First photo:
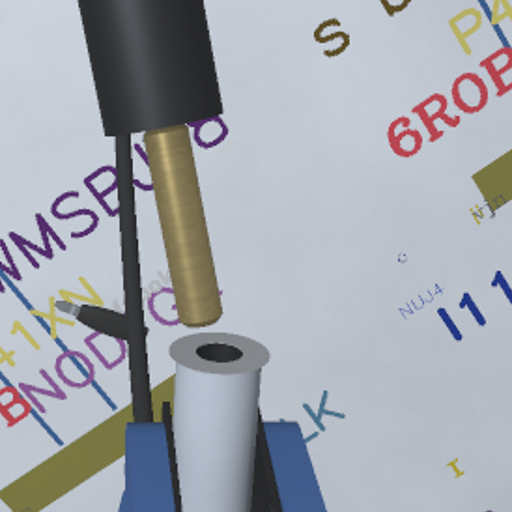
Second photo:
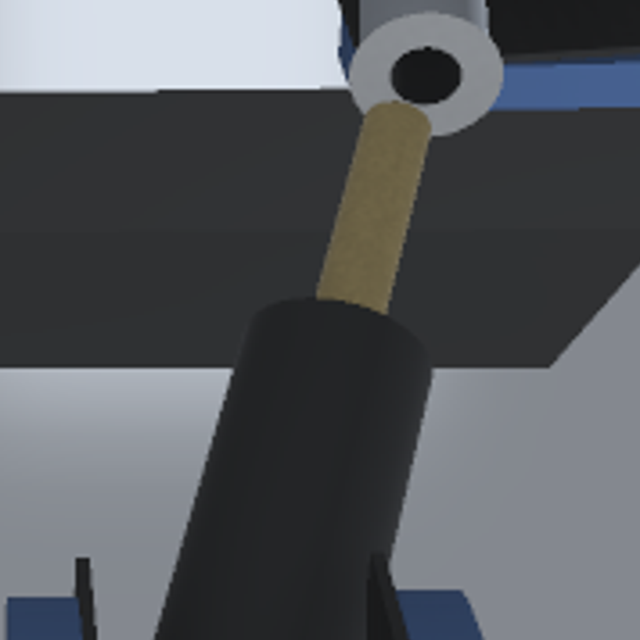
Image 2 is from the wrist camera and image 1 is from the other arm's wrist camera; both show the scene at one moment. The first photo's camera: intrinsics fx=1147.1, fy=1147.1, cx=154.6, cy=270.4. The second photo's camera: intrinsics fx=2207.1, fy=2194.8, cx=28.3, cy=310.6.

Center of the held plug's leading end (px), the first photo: (202, 323)
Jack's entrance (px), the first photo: (219, 352)
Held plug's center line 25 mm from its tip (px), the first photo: (148, 43)
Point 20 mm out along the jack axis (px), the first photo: (232, 132)
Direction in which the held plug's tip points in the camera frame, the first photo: [0.19, 0.97, 0.18]
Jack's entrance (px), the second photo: (425, 76)
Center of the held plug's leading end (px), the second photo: (399, 117)
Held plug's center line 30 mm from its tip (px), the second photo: (288, 541)
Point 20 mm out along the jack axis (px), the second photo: (435, 295)
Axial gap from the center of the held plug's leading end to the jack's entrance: 2.2 mm
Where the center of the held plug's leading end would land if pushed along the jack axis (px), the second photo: (399, 95)
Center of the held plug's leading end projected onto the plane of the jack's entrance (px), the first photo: (201, 346)
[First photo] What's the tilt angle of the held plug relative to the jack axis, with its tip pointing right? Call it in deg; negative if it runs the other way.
+14
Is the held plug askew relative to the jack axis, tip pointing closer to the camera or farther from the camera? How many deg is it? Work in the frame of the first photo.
Closer, 9 degrees
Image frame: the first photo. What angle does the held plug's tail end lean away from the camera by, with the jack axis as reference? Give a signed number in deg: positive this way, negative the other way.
+9
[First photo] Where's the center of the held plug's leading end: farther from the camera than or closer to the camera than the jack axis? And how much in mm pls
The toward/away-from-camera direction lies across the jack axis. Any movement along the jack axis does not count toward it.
Farther, 1.2 mm
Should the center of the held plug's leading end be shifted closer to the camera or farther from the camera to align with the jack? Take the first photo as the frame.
Closer
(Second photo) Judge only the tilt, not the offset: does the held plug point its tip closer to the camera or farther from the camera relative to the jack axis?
Closer
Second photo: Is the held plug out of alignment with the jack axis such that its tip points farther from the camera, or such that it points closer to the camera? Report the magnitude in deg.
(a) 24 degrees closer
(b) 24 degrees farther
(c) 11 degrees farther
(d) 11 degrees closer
d
